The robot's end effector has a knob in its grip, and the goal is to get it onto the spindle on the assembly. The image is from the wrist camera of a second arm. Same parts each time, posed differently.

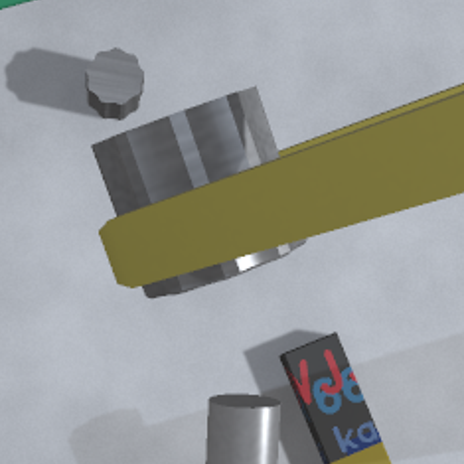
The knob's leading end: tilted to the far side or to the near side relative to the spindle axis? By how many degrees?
Far side, 2°

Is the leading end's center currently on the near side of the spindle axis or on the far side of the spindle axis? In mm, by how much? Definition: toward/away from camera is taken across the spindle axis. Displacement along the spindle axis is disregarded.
Near side, 0.8 mm

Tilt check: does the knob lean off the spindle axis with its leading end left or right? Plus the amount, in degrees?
Right, 22°

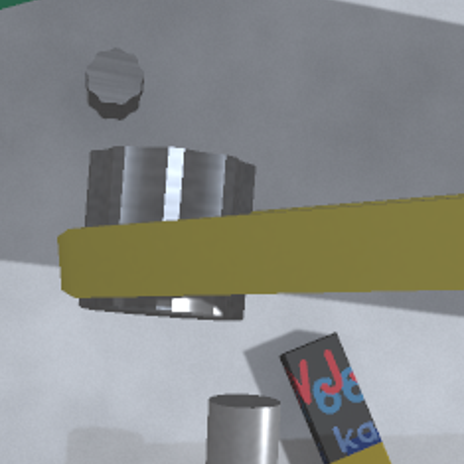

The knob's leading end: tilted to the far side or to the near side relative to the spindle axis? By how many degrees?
Near side, 9°

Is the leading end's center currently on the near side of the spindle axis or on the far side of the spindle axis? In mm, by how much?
Far side, 3.0 mm

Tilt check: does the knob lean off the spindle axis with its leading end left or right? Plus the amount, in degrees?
Left, 2°

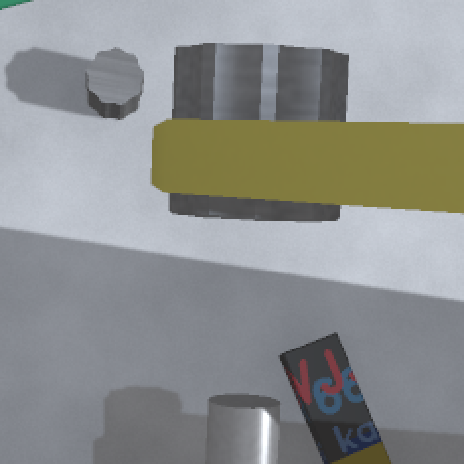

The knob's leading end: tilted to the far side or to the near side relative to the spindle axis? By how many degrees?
0°

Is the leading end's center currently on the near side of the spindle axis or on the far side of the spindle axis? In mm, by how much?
0.0 mm

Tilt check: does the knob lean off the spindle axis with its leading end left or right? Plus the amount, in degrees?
0°

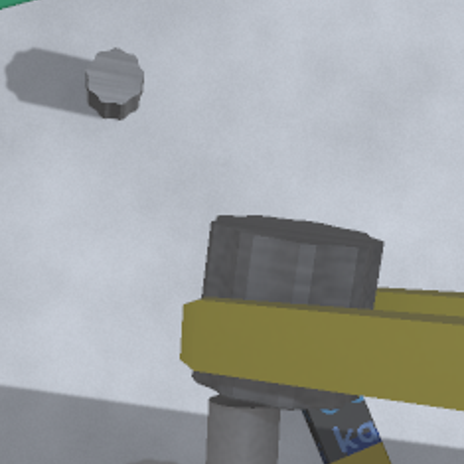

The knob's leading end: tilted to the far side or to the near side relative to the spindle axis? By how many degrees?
Far side, 5°

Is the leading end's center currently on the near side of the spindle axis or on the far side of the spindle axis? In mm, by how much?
Near side, 1.3 mm

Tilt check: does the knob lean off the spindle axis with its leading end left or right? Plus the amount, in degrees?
Left, 5°

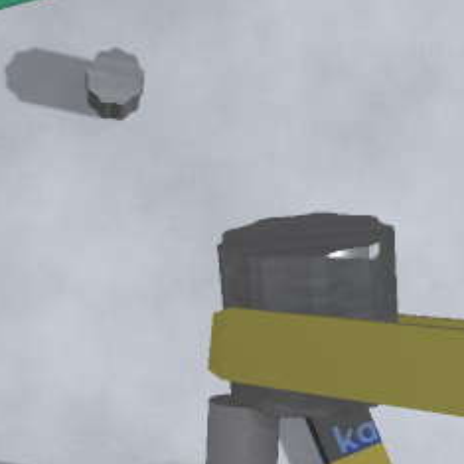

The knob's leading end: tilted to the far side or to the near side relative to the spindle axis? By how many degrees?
Far side, 11°

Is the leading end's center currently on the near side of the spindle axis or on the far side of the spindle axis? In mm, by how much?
Near side, 1.6 mm

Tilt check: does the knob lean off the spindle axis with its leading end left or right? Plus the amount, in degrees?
Right, 7°

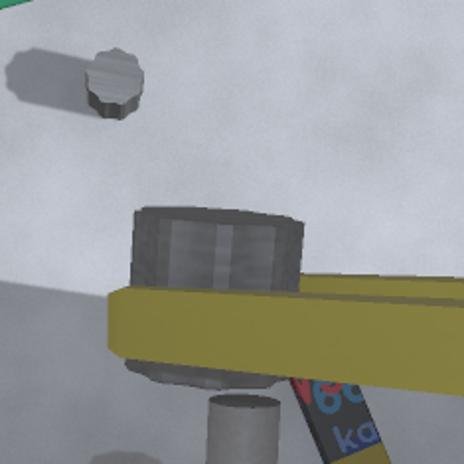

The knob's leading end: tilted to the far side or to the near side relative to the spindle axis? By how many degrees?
Far side, 3°

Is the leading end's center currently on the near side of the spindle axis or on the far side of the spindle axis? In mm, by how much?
Far side, 0.8 mm

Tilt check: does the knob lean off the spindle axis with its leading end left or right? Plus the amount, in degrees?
Left, 2°

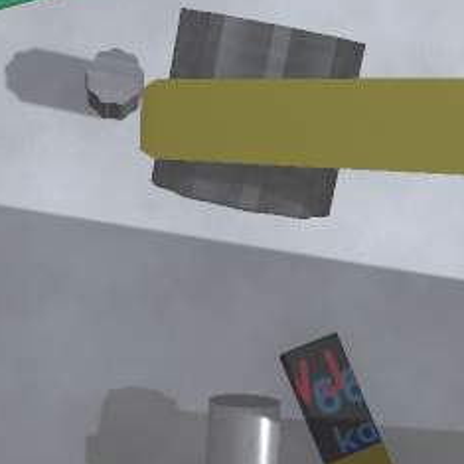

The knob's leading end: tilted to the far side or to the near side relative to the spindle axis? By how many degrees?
Far side, 5°

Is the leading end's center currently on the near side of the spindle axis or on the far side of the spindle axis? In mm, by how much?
Near side, 7.4 mm

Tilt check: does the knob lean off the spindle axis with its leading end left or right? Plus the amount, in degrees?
Left, 8°

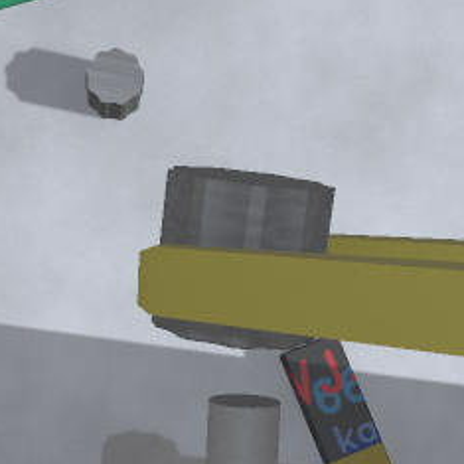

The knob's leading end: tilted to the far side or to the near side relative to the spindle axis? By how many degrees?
Far side, 4°

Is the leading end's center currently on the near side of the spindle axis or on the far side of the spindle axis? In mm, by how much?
Far side, 3.6 mm

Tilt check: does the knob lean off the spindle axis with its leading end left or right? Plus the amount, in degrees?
Left, 4°
